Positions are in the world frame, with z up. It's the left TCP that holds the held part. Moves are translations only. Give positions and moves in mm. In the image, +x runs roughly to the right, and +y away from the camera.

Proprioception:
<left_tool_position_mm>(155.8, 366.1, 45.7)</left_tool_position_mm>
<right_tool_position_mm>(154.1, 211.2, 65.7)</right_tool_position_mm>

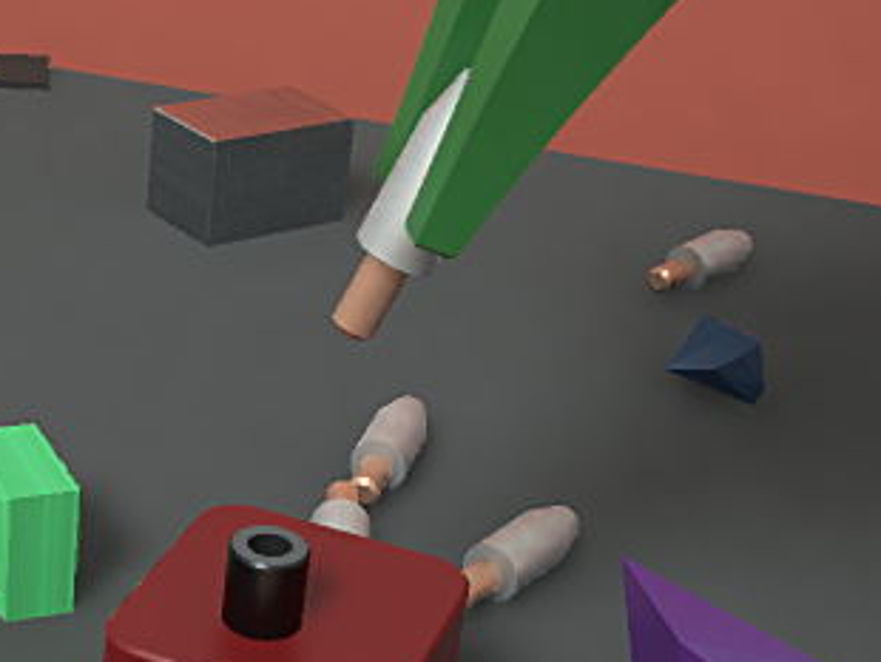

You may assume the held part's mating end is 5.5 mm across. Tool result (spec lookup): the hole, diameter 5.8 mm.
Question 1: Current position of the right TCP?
(154.1, 211.2, 65.7)
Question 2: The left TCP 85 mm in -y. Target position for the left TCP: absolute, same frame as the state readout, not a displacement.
(155.8, 281.1, 45.7)
